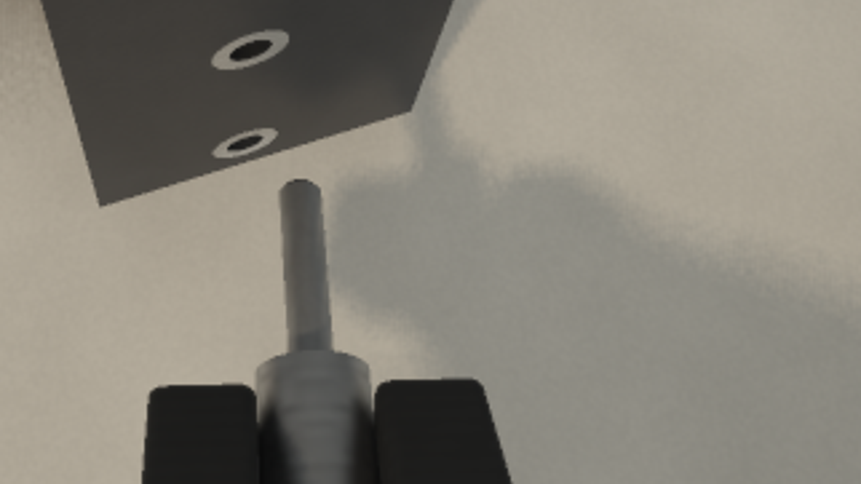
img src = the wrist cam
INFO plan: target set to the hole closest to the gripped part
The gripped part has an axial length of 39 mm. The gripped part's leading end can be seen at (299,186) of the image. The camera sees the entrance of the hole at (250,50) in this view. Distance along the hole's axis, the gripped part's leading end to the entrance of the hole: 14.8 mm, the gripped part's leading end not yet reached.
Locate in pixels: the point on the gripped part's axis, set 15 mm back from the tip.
(310,338)
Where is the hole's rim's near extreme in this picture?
(247,42)
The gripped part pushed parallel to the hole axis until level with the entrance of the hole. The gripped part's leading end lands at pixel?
(250,49)
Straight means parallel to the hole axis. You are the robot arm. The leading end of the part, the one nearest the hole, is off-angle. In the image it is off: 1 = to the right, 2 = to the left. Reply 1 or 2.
1
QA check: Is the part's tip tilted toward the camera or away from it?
The tip is tilted 15° away from the camera.
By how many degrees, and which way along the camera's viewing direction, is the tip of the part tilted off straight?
15° away from the camera
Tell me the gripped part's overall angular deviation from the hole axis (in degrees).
20
